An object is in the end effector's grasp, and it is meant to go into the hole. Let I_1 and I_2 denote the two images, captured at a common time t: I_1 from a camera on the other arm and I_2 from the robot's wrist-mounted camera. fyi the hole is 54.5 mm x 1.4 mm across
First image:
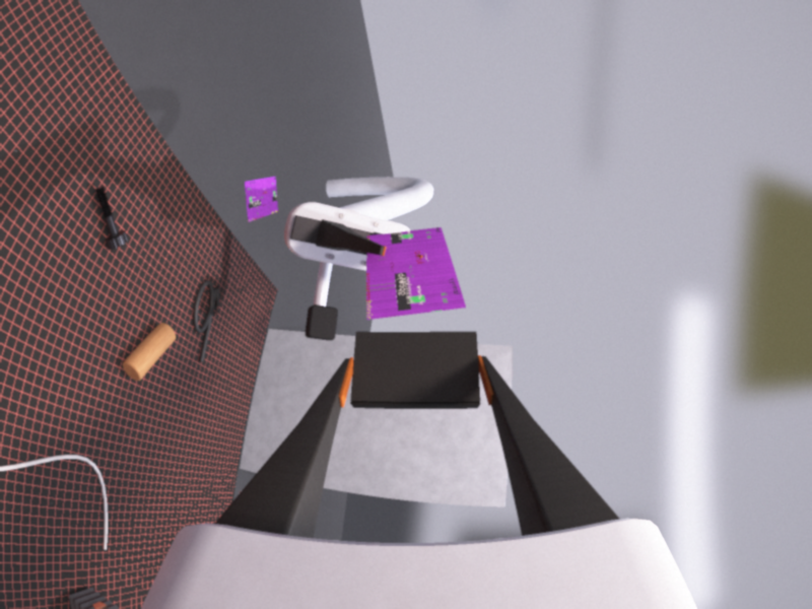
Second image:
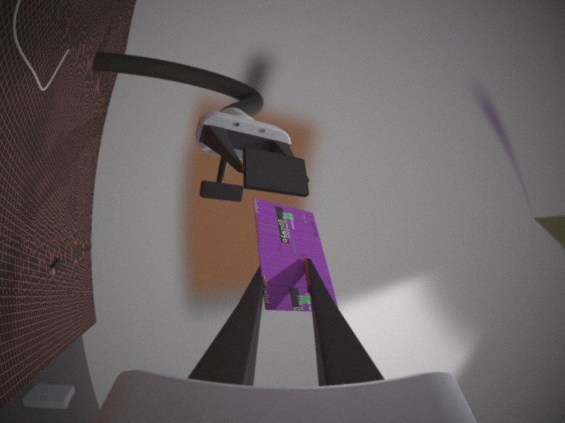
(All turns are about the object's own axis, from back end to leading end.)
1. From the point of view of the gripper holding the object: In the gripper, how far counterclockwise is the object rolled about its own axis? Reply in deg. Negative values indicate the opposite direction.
-30
